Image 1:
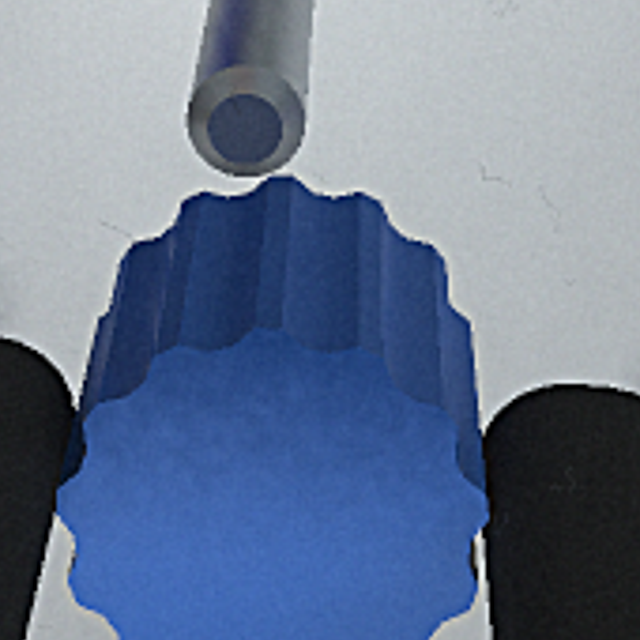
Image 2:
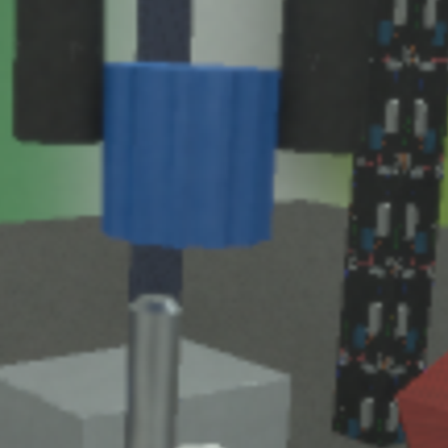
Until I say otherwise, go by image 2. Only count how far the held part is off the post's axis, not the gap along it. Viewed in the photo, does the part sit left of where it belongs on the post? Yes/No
No
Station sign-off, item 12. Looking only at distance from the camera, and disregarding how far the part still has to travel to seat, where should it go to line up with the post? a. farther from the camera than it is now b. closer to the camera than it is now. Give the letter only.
a
